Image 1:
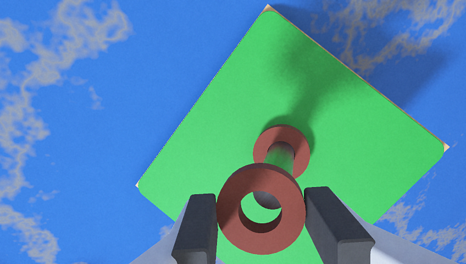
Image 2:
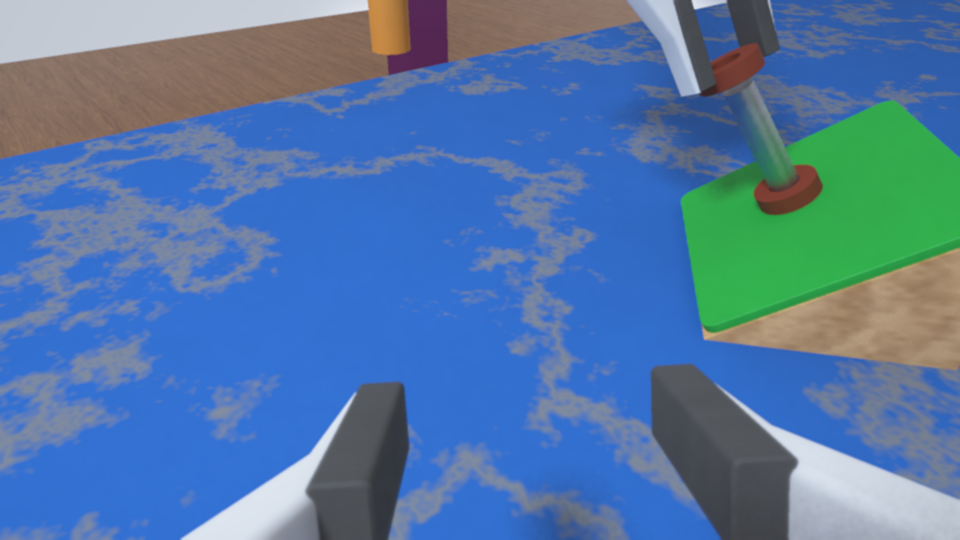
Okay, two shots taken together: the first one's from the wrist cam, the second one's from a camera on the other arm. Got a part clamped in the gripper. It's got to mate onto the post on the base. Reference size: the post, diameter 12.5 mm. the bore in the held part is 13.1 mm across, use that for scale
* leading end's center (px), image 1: (261, 203)
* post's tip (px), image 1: (271, 191)
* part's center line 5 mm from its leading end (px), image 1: (260, 209)
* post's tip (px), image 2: (738, 87)
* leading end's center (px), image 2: (731, 79)
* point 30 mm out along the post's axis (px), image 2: (707, 22)
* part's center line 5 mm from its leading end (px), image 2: (726, 68)
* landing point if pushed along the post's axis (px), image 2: (737, 90)
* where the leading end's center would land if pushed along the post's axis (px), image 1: (263, 197)
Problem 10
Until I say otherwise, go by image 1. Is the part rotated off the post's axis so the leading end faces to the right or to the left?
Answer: left
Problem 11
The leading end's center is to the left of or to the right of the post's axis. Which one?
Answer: left
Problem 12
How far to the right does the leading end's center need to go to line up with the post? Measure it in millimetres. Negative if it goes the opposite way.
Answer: 2
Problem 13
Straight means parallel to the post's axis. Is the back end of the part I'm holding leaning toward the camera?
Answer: Yes.
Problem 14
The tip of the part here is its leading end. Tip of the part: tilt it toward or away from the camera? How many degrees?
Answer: Toward, 4.2°
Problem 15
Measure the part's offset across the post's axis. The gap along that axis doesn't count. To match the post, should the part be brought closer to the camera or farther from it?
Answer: Closer
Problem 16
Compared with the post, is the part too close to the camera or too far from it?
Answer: Too far
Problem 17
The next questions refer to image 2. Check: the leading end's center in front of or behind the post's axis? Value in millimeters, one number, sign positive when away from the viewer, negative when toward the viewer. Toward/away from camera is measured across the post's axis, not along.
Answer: -3
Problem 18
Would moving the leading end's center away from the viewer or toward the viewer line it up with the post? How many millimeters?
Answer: 3 mm away
